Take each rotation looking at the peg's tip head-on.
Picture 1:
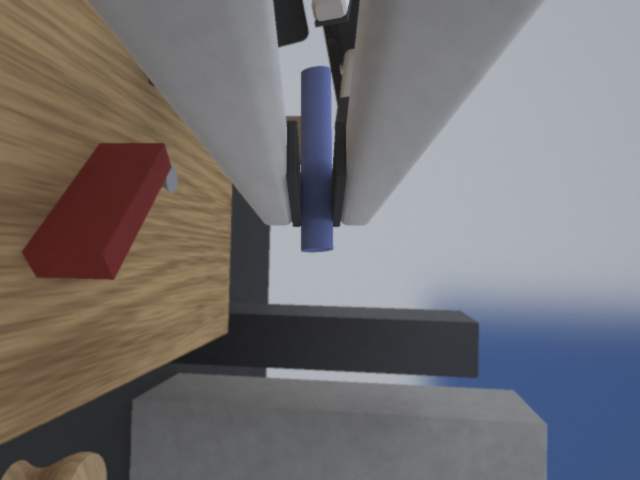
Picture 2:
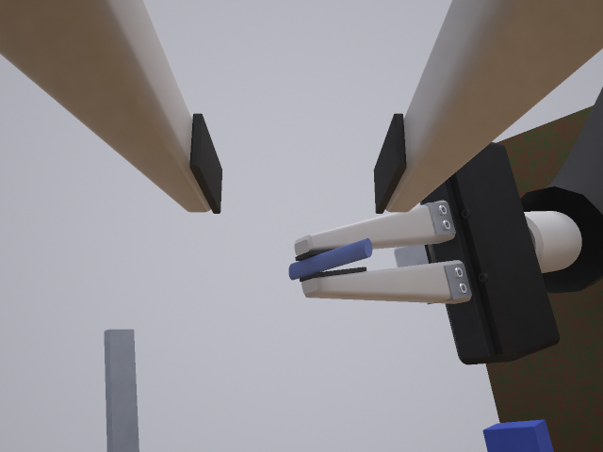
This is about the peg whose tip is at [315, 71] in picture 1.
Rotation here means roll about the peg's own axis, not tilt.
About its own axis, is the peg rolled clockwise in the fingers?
yes
